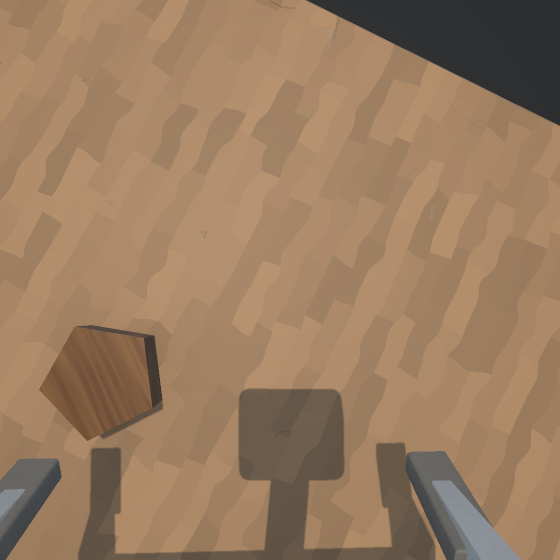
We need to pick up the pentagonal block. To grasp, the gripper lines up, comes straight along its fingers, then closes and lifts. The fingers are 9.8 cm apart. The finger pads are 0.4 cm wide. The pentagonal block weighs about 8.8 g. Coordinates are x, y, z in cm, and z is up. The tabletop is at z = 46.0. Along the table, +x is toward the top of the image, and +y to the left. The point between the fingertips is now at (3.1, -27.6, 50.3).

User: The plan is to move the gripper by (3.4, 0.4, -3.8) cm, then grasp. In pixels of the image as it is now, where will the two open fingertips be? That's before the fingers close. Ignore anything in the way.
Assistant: (107, 335) and (359, 333)

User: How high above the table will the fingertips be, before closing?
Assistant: 0.5 cm

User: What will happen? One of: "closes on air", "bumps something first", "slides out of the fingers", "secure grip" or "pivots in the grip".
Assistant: bumps something first
